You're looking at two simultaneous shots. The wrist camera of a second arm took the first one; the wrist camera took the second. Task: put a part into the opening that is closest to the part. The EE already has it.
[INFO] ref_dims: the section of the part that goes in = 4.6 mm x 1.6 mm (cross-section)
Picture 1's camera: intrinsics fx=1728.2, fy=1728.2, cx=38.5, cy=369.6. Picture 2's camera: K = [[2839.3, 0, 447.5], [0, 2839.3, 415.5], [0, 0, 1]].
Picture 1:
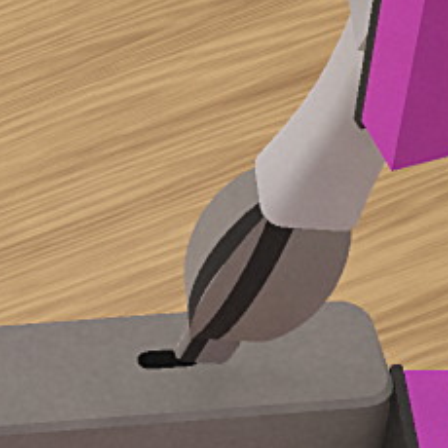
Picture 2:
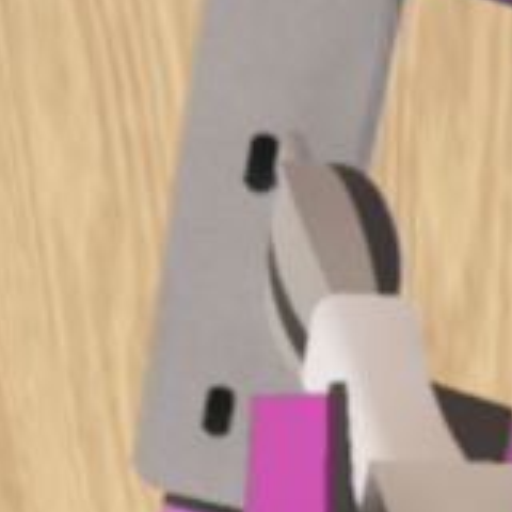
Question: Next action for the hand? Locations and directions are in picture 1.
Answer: Tilt the part's rear end 15° to the left and 16° further from the camera, pivoting on its tip. Move the part 2.6 mm to the left and 1.3 mm further from the camera. Then guide it straight in.

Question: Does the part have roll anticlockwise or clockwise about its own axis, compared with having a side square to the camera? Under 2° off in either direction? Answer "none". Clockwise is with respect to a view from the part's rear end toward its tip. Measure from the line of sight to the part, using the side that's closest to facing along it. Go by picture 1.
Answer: anticlockwise
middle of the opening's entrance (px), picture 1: (168, 358)
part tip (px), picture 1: (201, 354)
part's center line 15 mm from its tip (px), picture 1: (264, 256)
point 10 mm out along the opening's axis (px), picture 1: (173, 265)
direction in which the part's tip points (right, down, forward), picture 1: [-0.22, 0.46, 0.86]
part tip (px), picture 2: (288, 160)
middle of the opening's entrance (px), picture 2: (262, 163)
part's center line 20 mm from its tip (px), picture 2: (346, 314)
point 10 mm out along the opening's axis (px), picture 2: (234, 256)
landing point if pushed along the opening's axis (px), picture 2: (294, 142)
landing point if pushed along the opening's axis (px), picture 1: (200, 372)
